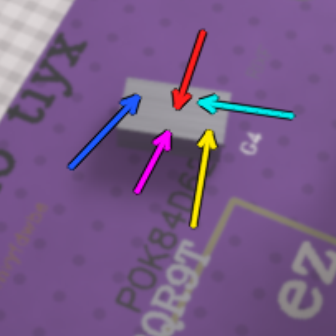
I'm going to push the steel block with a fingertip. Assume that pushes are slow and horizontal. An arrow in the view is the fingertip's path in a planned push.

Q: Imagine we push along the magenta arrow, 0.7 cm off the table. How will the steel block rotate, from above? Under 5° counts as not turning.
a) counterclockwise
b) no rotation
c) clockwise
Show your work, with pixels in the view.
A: The push goes from (137, 191) to (167, 133).
In the view, it goes mostly up.
The center of mass is at (173, 119).
The push's line passes through the center of mass.
Pushing up, through the center of mass, slides it with almost no turn.
Answer: b
